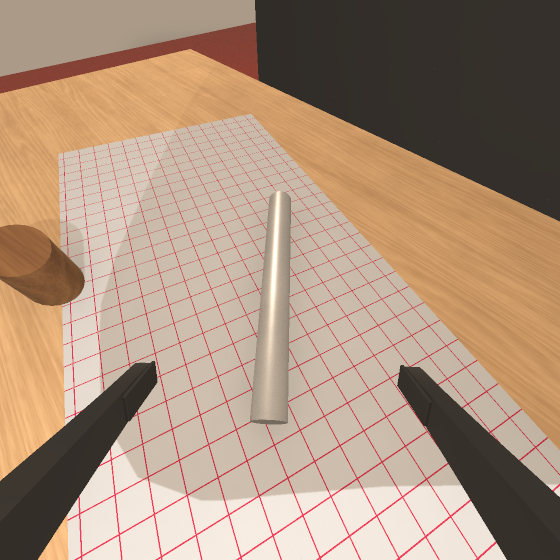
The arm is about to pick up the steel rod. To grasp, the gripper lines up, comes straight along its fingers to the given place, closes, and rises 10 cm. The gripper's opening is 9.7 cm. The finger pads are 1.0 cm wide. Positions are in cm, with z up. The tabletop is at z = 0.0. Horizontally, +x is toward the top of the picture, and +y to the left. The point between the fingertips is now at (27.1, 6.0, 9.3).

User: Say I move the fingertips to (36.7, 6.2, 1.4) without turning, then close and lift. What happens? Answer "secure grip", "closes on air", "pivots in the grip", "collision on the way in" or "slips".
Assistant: secure grip
